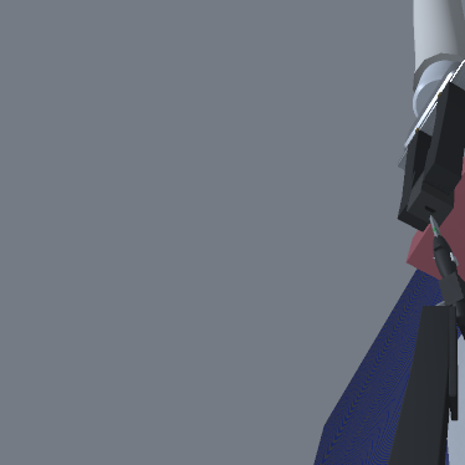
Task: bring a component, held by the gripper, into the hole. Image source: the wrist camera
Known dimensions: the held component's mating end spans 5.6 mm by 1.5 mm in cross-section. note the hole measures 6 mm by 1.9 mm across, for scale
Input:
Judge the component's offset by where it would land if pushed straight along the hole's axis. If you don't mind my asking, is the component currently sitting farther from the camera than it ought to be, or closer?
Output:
closer

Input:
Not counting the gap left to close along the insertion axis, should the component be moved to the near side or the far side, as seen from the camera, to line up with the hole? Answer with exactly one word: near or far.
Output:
far

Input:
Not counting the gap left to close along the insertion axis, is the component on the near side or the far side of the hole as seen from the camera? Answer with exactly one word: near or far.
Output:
near

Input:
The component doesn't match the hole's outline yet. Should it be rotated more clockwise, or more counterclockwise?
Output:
It should be rotated more counterclockwise.

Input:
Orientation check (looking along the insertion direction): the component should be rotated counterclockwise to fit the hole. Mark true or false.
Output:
True

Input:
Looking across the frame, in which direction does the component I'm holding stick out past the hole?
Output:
To the right.

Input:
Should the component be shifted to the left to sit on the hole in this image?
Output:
Yes

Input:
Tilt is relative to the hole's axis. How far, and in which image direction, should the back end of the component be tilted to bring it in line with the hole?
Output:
16° to the left

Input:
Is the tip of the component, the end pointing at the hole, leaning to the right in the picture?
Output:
No

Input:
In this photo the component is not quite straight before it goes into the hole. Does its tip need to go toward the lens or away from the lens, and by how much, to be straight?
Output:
Away from the lens, 6°

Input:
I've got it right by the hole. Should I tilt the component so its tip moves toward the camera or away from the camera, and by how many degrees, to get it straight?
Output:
Tip away from the camera, 6°

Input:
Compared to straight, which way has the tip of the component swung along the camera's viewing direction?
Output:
Toward the camera
